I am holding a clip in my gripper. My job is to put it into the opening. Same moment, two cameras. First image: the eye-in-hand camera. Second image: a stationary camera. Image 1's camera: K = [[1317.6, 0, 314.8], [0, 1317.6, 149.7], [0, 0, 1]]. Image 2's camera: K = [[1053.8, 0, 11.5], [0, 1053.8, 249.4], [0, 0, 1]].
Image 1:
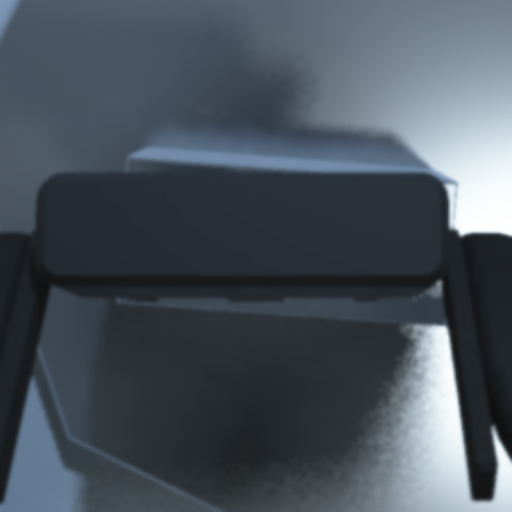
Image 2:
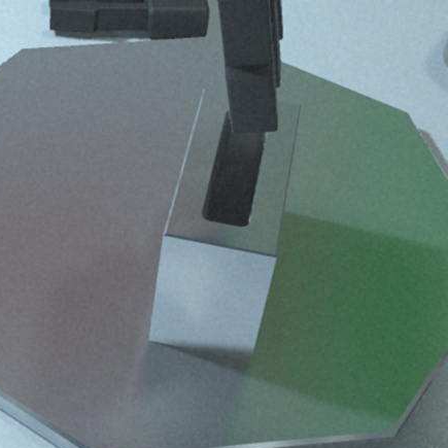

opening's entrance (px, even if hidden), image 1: (287, 242)
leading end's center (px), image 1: (256, 270)
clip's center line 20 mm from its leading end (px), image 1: (251, 255)
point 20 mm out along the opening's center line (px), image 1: (288, 261)
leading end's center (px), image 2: (258, 79)
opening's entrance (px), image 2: (237, 164)
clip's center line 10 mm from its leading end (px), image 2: (254, 33)
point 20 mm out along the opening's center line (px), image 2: (252, 84)
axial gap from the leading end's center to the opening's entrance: 24.2 mm
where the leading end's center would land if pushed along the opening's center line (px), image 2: (239, 178)
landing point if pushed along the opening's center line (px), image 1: (259, 247)
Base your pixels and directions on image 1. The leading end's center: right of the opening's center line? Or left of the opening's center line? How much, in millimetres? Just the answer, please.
4.1 mm left
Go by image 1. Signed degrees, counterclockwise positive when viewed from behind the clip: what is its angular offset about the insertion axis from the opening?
+4
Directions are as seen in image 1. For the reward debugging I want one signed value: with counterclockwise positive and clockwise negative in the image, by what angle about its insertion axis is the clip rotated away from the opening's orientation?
4°
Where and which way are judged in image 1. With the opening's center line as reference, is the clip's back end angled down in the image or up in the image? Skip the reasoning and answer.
up
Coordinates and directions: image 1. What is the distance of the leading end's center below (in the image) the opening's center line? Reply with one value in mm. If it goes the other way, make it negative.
0.7
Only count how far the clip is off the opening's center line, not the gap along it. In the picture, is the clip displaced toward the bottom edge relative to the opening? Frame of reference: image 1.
Yes
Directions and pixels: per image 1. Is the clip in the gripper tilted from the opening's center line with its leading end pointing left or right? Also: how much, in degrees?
1° right
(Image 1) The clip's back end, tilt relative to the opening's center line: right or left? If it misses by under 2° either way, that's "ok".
ok
